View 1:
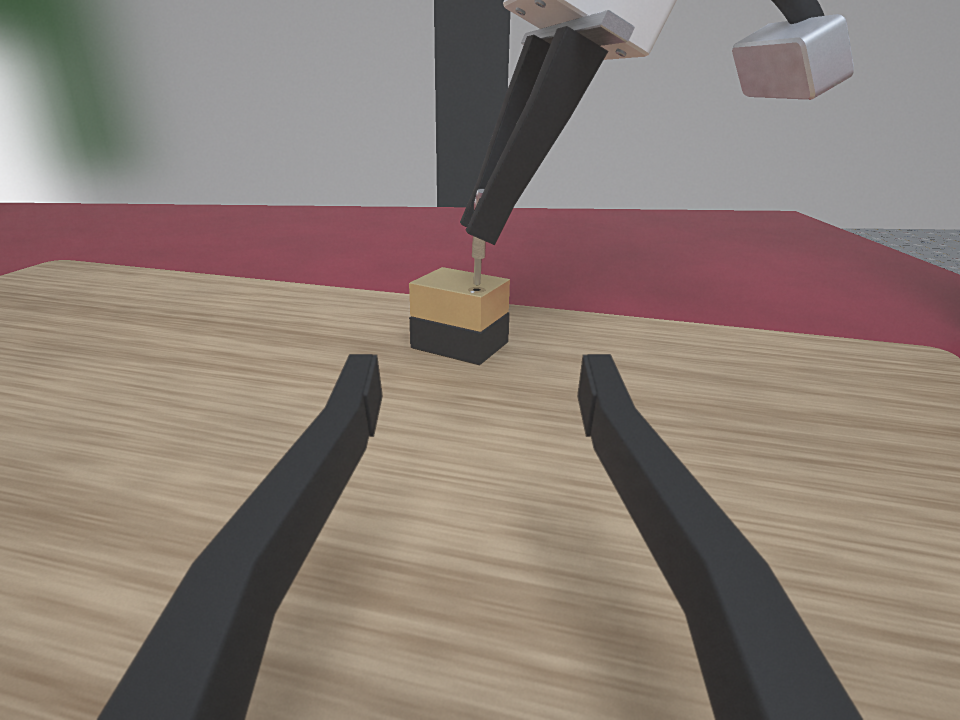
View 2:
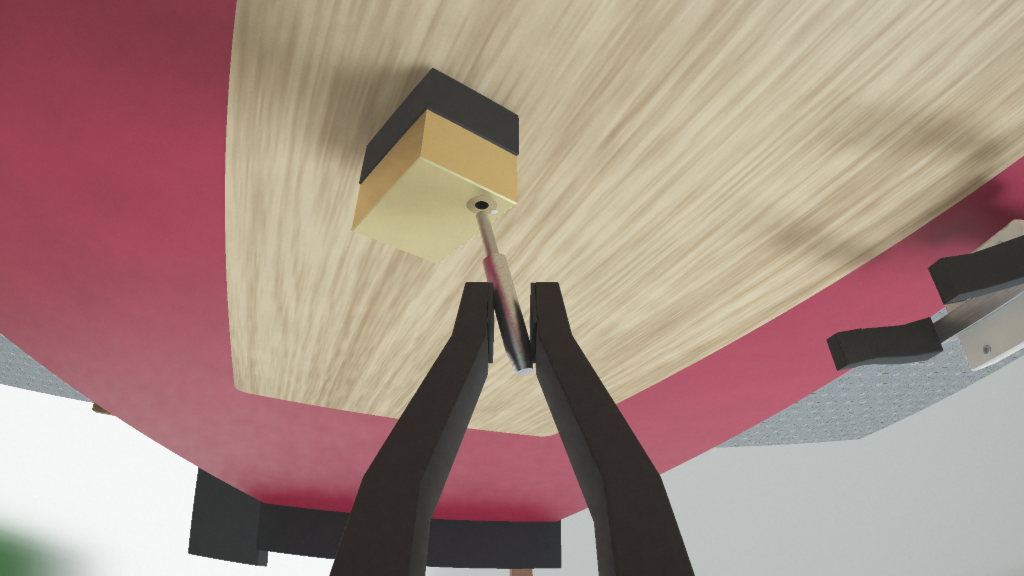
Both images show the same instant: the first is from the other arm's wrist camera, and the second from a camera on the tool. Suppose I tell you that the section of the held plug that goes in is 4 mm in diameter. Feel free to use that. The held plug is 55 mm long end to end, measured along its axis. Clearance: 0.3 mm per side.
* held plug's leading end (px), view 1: (476, 284)
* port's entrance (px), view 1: (476, 289)
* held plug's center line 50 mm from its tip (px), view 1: (481, 199)
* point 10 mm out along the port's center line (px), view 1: (477, 272)
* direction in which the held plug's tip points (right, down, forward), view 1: [-0.05, 0.77, 0.64]
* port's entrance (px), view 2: (481, 205)
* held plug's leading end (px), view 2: (481, 213)
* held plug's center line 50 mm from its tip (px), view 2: (520, 356)
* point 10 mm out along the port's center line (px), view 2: (480, 230)
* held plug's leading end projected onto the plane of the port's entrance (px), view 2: (481, 205)
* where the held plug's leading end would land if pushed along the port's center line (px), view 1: (476, 289)
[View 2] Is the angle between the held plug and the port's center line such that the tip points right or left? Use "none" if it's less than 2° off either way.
left
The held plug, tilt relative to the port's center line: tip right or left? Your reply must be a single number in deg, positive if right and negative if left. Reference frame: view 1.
-2.0
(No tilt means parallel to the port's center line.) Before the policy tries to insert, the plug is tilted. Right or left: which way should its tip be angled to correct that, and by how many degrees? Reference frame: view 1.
Right, 2.0 degrees
